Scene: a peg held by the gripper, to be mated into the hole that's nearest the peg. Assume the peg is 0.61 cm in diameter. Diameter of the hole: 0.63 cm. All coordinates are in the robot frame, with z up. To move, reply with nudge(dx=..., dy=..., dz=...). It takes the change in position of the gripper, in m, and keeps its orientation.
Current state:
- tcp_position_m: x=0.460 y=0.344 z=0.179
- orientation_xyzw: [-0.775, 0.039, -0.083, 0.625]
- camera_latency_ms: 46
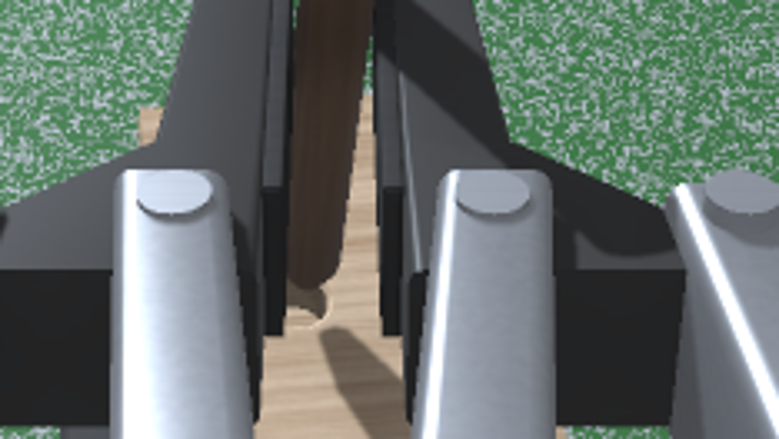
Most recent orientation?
[-0.775, 0.039, -0.083, 0.625]
